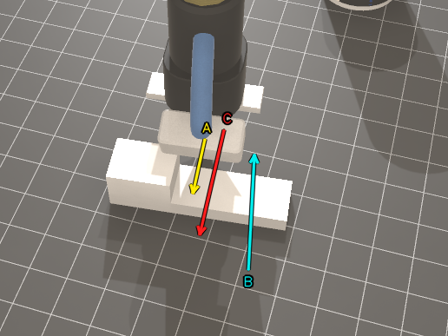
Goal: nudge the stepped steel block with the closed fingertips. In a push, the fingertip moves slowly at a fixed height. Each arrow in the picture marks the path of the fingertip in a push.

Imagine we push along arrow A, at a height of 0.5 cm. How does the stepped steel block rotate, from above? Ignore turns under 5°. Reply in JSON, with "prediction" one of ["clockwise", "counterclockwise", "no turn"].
{"prediction": "clockwise"}

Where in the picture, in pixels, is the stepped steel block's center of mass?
(179, 184)

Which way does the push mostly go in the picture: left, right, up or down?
down

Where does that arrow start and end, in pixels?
From (204, 139) to (193, 192)
